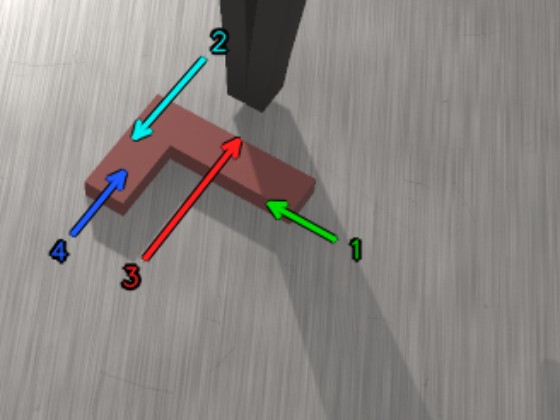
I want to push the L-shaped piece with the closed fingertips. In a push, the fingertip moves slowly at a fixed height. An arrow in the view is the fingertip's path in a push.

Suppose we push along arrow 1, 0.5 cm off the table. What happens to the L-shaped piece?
It slides along with almost no turn.
